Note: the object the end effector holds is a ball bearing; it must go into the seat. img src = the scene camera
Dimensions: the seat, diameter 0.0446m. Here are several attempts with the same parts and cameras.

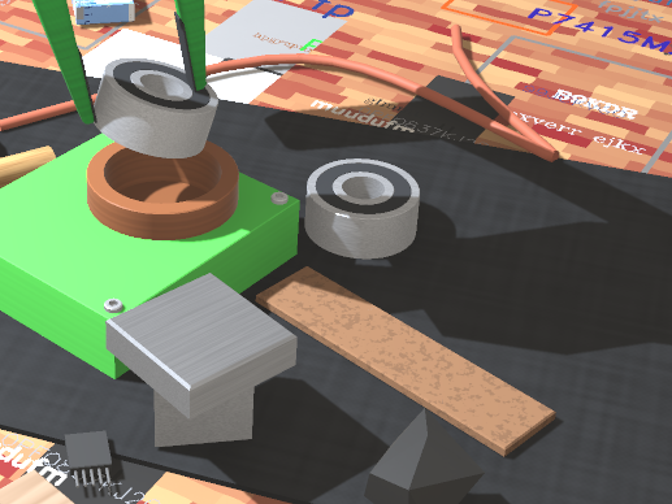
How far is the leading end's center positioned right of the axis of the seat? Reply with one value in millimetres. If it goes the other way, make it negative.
-5.3
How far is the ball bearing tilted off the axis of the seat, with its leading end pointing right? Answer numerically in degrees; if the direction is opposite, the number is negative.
-16
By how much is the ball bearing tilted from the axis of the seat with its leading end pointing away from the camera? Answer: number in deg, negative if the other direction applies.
-5
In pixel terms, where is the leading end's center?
(148, 128)
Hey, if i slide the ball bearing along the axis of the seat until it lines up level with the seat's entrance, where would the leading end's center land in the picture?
(148, 167)
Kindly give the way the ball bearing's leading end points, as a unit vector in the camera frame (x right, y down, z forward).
[-0.26, 0.86, 0.43]

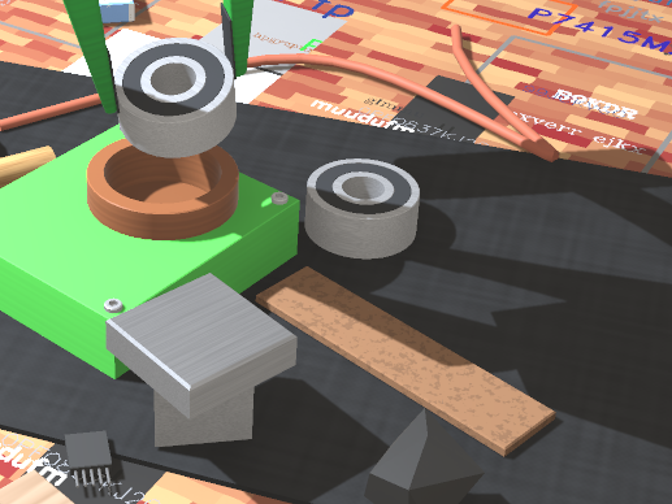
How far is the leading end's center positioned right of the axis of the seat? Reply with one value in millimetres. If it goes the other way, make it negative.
5.5
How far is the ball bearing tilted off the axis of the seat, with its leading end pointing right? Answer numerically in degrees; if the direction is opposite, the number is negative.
5
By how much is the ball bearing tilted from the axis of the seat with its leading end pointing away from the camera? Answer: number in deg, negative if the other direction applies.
16
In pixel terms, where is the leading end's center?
(177, 114)
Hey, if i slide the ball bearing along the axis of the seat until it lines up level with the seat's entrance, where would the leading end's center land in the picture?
(177, 167)
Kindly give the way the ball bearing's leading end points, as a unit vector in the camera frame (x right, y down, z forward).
[0.11, 0.68, 0.73]

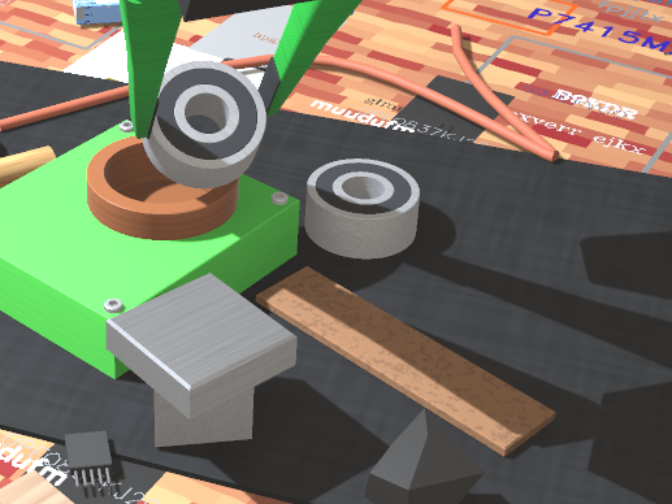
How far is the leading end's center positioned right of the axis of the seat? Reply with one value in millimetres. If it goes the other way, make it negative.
13.9
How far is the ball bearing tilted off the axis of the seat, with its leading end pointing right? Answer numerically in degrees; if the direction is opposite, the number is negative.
-8
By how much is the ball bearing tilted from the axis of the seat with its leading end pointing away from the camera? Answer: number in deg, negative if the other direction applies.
34
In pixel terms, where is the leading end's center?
(199, 134)
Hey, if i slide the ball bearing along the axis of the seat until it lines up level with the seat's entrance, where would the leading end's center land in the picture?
(199, 165)
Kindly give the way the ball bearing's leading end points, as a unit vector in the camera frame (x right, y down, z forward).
[-0.10, 0.42, 0.90]

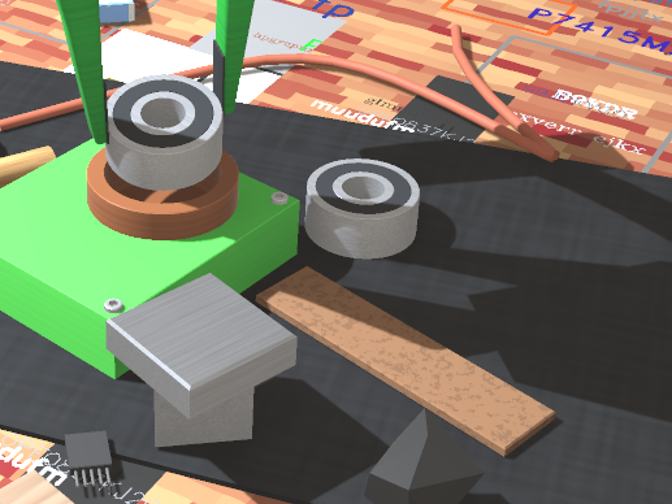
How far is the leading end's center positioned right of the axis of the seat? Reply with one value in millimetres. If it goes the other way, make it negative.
0.5
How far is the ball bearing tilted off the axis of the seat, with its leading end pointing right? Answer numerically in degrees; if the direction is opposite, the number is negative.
1
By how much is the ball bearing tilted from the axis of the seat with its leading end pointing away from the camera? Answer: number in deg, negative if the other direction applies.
12
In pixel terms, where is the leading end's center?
(163, 149)
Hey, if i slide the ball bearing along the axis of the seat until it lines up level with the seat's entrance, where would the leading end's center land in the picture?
(163, 167)
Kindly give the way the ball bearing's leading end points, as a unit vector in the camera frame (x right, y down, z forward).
[0.04, 0.72, 0.69]

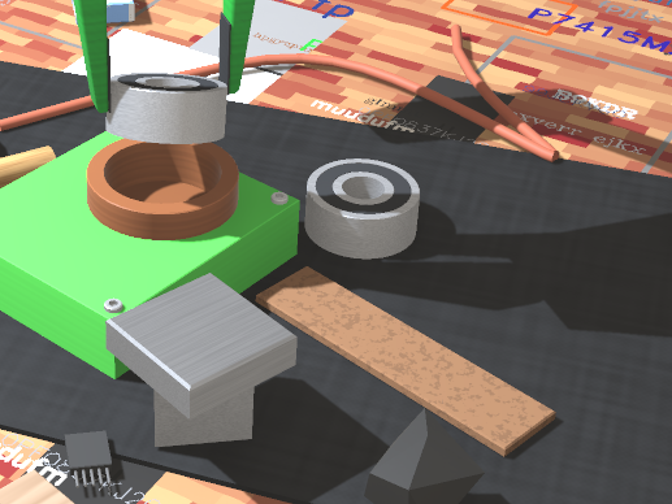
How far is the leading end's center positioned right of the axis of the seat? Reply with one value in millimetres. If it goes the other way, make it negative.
0.9
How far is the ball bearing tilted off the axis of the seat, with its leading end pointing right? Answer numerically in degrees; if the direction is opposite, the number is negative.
-3
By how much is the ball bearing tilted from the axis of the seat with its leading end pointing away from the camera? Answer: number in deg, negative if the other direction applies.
-20
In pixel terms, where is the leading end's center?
(164, 131)
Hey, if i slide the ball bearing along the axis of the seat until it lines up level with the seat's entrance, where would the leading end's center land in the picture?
(164, 175)
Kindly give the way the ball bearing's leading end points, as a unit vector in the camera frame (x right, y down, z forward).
[-0.05, 0.98, 0.20]

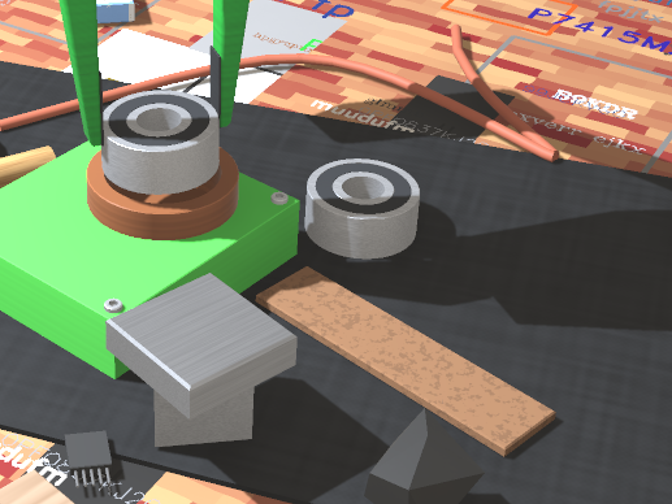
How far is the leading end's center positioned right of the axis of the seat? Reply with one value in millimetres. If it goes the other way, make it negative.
-0.8
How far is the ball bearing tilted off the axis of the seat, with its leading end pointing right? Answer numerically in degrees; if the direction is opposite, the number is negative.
2
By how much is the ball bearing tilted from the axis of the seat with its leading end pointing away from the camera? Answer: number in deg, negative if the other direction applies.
1
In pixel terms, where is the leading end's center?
(160, 162)
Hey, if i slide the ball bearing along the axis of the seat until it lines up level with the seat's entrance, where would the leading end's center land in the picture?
(160, 175)
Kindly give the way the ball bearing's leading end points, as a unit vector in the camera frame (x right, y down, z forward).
[0.04, 0.85, 0.53]
